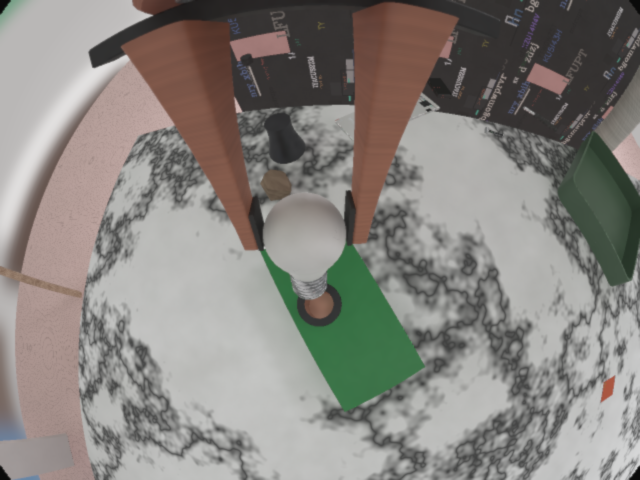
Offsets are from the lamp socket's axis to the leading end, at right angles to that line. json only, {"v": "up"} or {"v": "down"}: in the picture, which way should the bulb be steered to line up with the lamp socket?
{"v": "down"}
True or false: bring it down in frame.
True
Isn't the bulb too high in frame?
Yes
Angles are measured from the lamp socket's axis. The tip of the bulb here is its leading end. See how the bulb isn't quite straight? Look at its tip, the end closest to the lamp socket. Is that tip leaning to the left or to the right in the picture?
Left
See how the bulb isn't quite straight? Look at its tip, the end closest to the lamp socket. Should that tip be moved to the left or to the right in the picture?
Right
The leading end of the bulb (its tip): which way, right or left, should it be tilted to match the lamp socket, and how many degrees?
Right, 5°
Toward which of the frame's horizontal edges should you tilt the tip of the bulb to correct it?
Toward the top edge
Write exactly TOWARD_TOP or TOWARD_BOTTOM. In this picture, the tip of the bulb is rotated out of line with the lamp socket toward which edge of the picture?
TOWARD_BOTTOM
